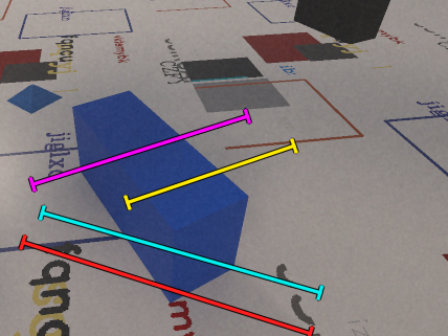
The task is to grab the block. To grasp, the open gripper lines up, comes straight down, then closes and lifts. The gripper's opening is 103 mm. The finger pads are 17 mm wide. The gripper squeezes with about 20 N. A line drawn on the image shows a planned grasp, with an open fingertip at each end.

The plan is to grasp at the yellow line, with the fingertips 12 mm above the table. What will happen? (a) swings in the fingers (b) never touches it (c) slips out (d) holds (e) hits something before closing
e
